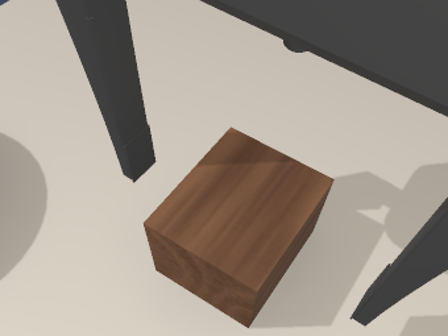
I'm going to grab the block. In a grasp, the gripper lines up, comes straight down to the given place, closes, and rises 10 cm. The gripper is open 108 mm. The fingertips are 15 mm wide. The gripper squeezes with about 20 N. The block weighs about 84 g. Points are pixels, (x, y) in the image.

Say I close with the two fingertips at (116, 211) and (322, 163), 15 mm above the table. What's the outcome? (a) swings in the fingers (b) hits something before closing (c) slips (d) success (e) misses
c
